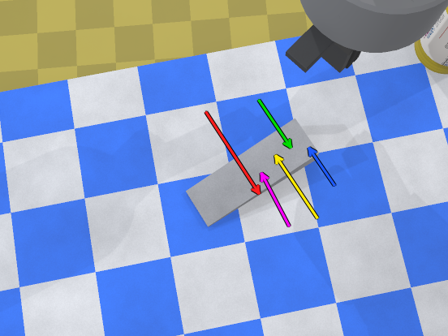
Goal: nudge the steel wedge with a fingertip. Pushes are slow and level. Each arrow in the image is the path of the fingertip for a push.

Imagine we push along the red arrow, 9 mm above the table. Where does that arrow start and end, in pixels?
From (206, 112) to (258, 193)

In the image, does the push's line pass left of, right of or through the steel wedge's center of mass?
Left of it

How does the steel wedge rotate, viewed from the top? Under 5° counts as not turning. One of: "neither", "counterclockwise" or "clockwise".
counterclockwise
